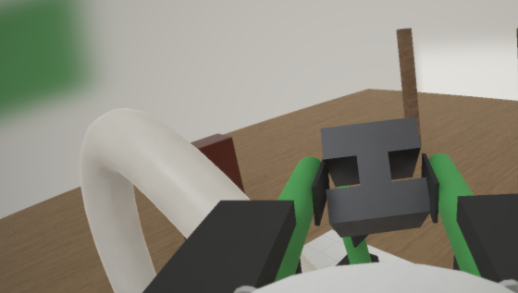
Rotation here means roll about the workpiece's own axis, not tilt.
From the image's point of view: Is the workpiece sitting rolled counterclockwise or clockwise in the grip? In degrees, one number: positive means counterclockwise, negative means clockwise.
+6
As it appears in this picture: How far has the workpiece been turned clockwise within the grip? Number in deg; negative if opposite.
-6
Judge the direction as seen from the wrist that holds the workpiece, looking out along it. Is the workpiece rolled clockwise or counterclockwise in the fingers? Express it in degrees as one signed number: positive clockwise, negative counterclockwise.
-6
